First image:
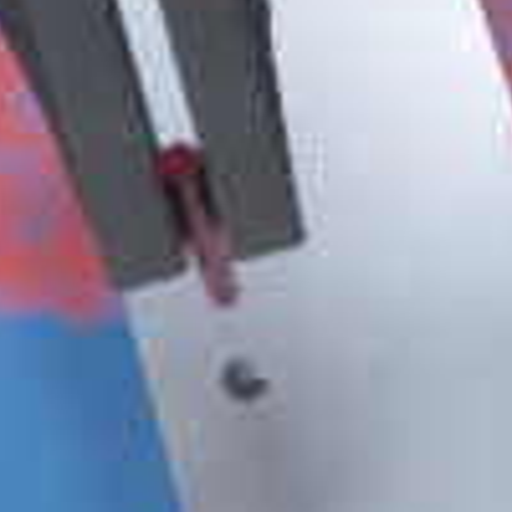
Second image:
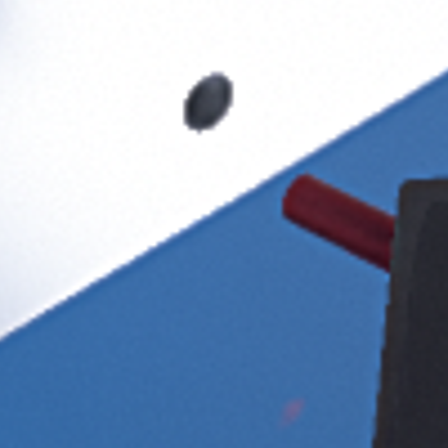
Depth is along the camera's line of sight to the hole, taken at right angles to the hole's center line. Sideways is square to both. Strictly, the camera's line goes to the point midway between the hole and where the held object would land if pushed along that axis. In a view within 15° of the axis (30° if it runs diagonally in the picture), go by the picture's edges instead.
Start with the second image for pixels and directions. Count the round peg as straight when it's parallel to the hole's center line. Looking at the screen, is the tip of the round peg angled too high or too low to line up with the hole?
Too low
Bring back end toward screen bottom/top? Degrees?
Toward screen bottom, 7°
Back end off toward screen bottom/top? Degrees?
Toward screen top, 7°
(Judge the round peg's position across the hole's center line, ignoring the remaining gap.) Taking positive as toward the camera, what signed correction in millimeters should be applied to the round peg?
-2 mm
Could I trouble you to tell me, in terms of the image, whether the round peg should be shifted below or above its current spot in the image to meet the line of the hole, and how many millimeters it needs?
Above, 2 mm
